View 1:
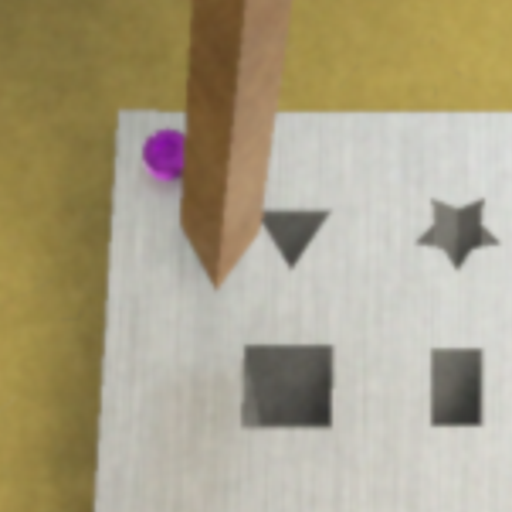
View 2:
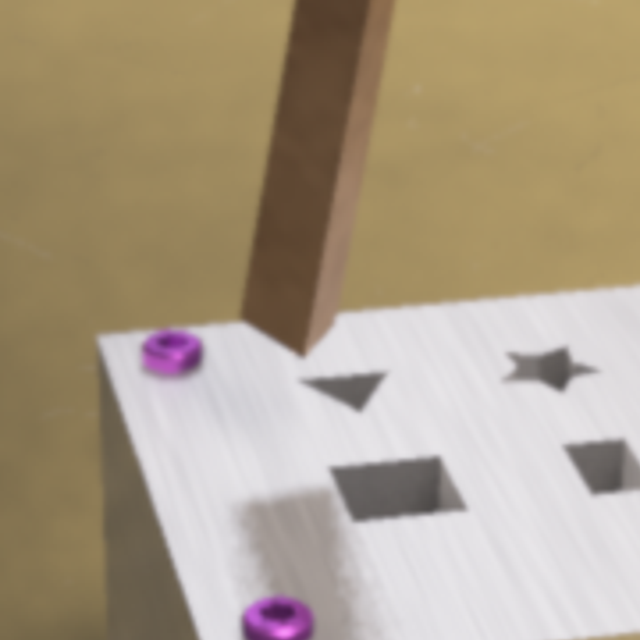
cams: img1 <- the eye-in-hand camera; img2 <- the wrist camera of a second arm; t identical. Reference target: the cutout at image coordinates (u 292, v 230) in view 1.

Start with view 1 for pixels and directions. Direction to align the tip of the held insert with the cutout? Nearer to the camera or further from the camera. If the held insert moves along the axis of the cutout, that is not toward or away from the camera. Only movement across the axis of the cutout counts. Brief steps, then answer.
View 1: tip at [218, 251], cutout at [292, 230]
View 2: tip at [292, 337], cutout at [348, 387]
Let g be the gap along the axis, d the offset away from view 1's camera, and s the offset to the right in view 1
s ≈ -7.7 mm
In view 1 it looks -1.1 mm out along the axis: 0.53 g + 0.85 d + 0.03 s = -1.1
In view 2 it looks 3.9 mm out along the axis: 0.89 g + 0.42 d + 0.18 s = 3.9
Solving: g = 9.1 mm, d = -6.7 mm
Answer: further
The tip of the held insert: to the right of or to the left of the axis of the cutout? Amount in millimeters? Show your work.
Tip at [218, 251], cutout at [292, 230]
Gap along the axis ≈ 9.1 mm
Pushed straight in, it lands at [228, 299]
Its miss has a component of 74.8 px to the left
Scale that way ≈ 9.74 px/mm
Offset = 74.8 / 9.74 = 7.7 mm
Answer: left, 7.7 mm
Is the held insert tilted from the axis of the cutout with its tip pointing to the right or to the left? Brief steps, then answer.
Tip at [218, 251]
30 mm back along its center line: [238, 50]
If it were straight, that would be at [174, 46]
The difference has a component of 62.3 px to the right
At about 12.49 px/mm, that's 62.3 / 12.49 = 5.0 mm
Its rear end leans asin(5.0 / 30) = 10° that way, so its tip points to the left
Answer: left
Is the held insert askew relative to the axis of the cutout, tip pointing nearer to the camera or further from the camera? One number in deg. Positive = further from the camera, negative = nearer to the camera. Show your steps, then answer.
If it were straight, the held insert would be seen about 32° from end-on
It's seen about 31° from end-on
Its rear end leans 32 - 31 = 1° nearer to the camera, so its tip points further from the camera
Answer: 1
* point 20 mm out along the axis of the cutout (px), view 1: [276, 108]
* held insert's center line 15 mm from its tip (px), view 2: [324, 161]
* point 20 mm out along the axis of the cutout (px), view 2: [349, 164]
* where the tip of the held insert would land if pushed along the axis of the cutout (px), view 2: [292, 439]
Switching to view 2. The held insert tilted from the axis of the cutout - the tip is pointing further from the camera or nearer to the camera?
nearer
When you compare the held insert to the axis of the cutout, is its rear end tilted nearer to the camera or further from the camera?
further
